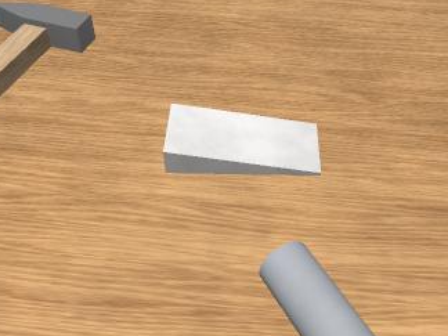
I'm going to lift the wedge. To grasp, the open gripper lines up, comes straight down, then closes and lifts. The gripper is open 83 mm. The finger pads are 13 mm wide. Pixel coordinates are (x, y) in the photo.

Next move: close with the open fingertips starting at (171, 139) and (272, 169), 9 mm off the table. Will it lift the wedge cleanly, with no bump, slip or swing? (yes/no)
no
